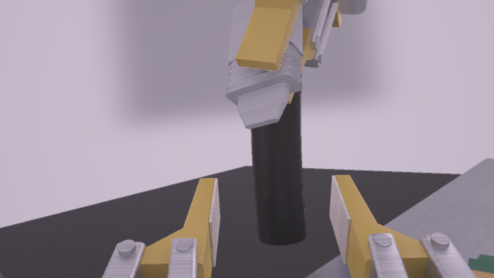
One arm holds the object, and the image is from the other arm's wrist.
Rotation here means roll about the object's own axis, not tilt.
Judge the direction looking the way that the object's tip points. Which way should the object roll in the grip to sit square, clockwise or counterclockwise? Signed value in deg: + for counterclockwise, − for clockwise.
17.9

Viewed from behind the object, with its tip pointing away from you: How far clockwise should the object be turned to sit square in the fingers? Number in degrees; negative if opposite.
-17.9

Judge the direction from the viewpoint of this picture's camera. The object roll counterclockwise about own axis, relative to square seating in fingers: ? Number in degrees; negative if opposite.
17.9
